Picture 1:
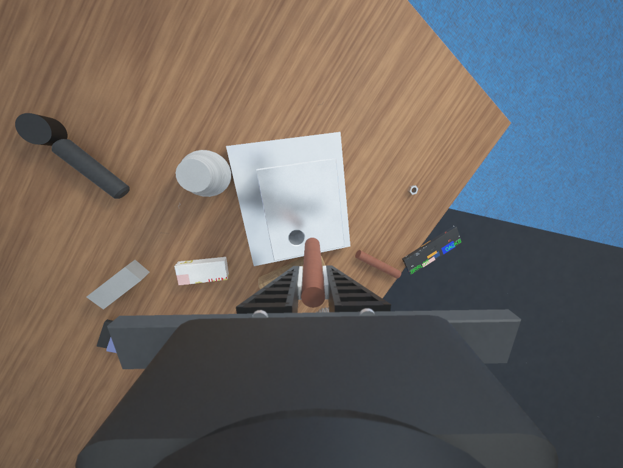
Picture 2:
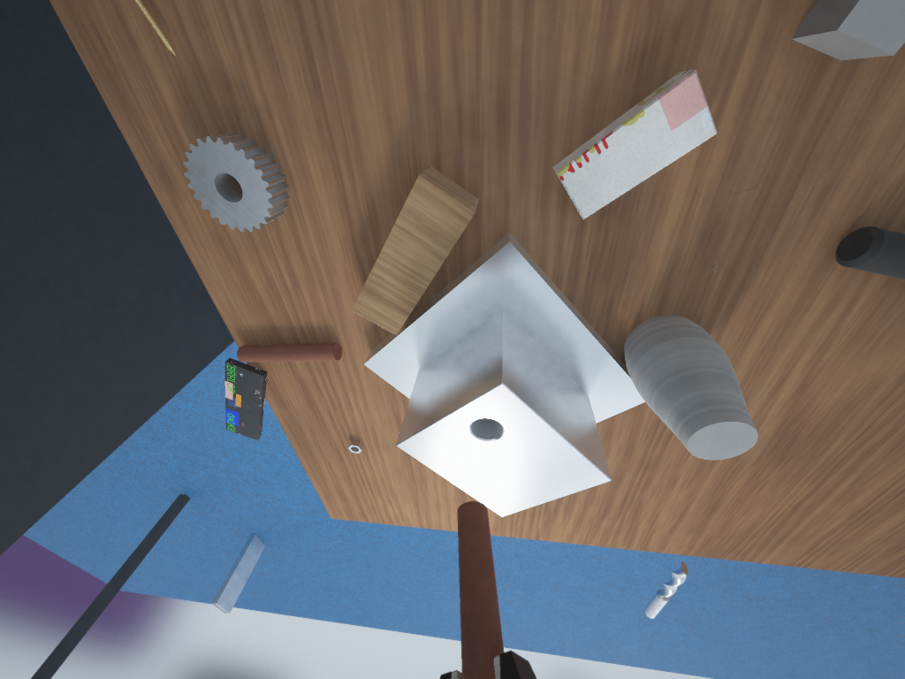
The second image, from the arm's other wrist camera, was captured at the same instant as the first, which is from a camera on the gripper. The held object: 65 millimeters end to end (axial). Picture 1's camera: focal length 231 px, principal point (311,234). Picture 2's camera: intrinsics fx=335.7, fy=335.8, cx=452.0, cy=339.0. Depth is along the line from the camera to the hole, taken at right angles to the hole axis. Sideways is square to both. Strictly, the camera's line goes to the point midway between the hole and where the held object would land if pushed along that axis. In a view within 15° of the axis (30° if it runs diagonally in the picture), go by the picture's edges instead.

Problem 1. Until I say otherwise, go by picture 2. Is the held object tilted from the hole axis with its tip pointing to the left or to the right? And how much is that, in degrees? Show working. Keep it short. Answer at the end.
Tip at (472,511)
30 mm back along its center line: (479,611)
If it were straight, that would be at (464,617)
The difference has a component of 15.1 px to the right
At about 3.63 px/mm, that's 15.1 / 3.63 = 4.2 mm
Its rear end leans asin(4.2 / 30) = 8° that way, so its tip points to the left
Final answer: left, 8°
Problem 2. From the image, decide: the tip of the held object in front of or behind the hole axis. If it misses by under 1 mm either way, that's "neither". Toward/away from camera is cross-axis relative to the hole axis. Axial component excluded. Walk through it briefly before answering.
Picture 2: tip at (472,511), hole at (486,430)
Picture 1: tip at (312,244), hole at (296,237)
Let g be the gap along the axis, d the offset away from picture 2's camera, and s the offset to the right in picture 2
s ≈ -3.3 mm
In picture 2 it looks 28.0 mm out along the axis: 0.78 g + 0.63 d + 0.01 s = 28.0
In picture 1 it looks 7.9 mm across the axis (right is positive): 0.87 d - 0.5 s = 7.9
Solving: g = 30.1 mm, d = 7.2 mm
Final answer: behind
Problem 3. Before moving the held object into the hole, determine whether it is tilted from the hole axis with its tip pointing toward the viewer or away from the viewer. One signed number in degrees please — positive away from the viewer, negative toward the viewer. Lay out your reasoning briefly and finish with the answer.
If it were straight, the held object would be seen about 63° from end-on
It's seen about 55° from end-on
Its rear end leans 63 - 55 = 8° toward the viewer, so its tip points away from the viewer
Final answer: 8
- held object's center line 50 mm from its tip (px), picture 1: (312,280)
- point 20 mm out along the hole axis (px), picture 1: (300,245)
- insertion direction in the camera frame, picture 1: [-0.20, -0.28, 0.94]
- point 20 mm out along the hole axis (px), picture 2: (484,474)
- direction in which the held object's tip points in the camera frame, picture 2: [-0.01, -0.47, 0.88]
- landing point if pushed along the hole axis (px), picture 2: (477,440)
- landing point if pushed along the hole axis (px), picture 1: (304,233)
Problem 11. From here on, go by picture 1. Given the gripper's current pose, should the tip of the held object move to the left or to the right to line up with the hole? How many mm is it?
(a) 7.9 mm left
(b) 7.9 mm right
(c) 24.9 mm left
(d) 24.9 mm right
a
